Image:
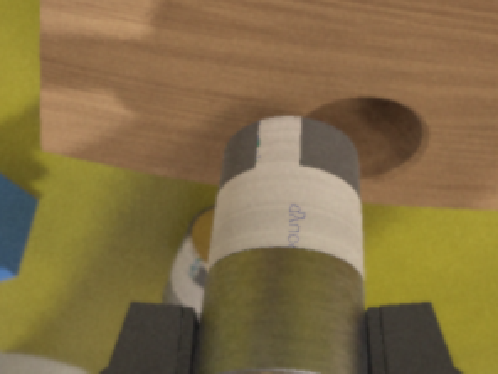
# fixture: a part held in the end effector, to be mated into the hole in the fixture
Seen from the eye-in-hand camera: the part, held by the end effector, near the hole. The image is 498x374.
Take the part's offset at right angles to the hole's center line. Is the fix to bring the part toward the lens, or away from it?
Away from the lens, 10.4 mm.

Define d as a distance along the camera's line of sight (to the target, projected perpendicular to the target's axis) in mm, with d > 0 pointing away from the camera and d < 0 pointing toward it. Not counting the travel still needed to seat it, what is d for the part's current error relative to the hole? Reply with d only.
-10.4

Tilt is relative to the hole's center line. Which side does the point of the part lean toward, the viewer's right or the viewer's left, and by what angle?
The viewer's right, 2°

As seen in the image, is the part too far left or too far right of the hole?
Too far left

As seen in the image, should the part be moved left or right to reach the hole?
Right

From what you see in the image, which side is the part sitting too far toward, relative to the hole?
The left

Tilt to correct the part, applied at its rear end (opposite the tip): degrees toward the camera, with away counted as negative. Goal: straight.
-3°
